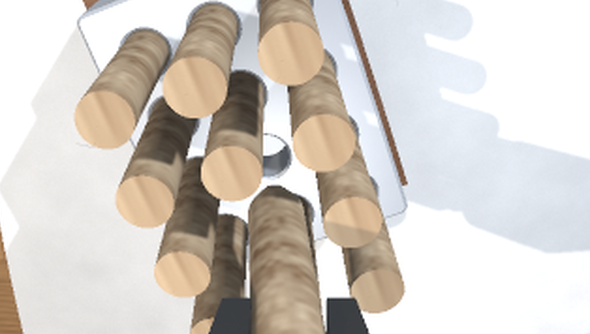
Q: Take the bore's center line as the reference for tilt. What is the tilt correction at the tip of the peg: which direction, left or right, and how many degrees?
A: Right, 2°

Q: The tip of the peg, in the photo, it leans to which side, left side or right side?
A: left

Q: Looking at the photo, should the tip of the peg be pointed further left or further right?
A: It should be pointed further right.

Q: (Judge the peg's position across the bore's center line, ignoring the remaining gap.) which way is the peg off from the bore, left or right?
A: right

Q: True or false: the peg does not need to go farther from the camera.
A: False
